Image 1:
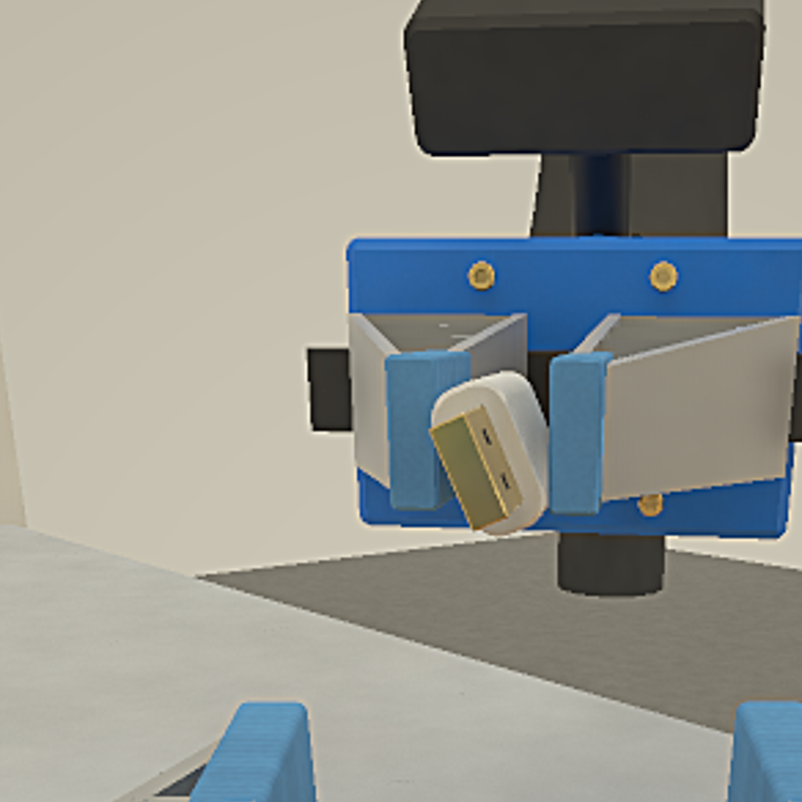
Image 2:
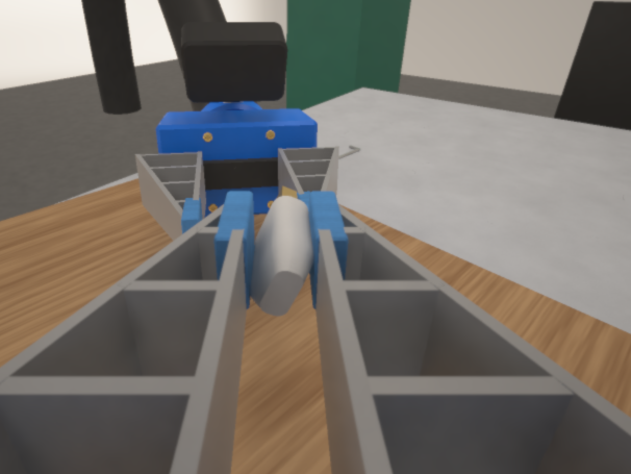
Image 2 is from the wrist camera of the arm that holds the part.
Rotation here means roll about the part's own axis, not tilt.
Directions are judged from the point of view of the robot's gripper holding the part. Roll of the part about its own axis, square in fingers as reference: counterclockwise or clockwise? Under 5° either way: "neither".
Clockwise
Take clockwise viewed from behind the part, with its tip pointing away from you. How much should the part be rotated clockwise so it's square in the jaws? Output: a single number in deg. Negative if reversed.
-24
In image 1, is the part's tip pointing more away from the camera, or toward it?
Toward
